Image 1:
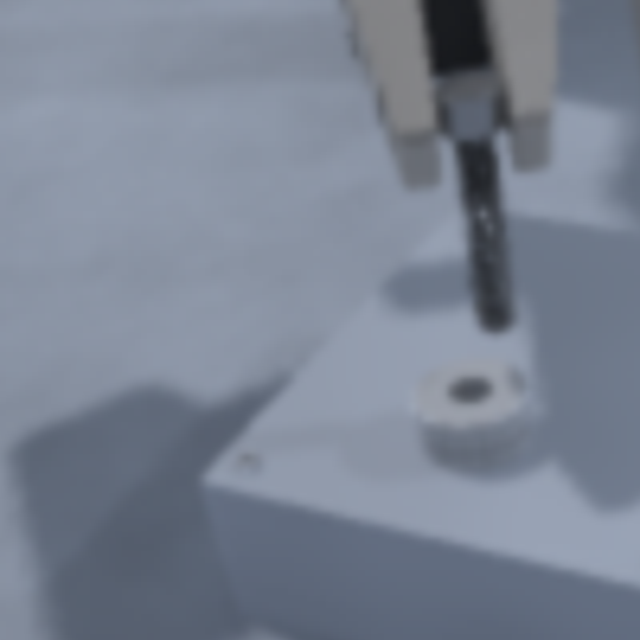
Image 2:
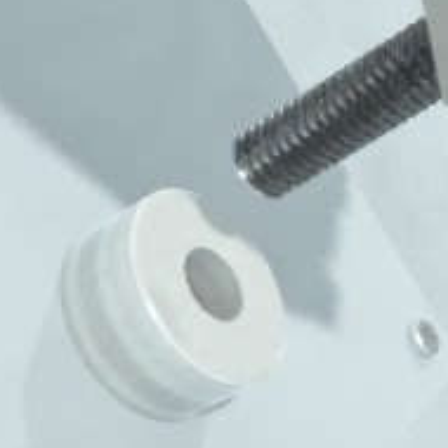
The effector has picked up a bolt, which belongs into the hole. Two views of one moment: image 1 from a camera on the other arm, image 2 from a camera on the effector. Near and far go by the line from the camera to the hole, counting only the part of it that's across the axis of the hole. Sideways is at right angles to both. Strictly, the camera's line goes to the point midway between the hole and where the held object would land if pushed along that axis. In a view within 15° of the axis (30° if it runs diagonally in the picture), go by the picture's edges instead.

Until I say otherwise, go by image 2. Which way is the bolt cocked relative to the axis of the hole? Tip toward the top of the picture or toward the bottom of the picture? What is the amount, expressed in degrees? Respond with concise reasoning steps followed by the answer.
Tip at (257,168)
10 mm back along its center line: (350,109)
If it were straight, that would be at (354,111)
The difference has a component of 3.3 px toward the top of the picture
At about 13.38 px/mm, that's 3.3 / 13.38 = 0.2 mm
Its tail end leans asin(0.2 / 10) = 1° that way, so its tip points toward the bottom of the picture
Final answer: Down, 1 deg
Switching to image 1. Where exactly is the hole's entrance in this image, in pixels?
(470,390)
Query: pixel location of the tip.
(497,324)
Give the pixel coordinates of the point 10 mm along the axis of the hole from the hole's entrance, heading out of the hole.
(463,332)
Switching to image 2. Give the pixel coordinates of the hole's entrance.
(214,284)
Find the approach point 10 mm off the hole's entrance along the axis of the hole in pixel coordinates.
(308,232)
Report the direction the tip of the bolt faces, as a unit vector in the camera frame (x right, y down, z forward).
[-0.79, 0.40, 0.46]
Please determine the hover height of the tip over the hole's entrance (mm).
7.8 mm
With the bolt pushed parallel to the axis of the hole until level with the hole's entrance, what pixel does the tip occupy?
(185,209)
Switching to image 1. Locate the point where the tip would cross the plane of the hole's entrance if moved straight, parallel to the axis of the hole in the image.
(502,369)
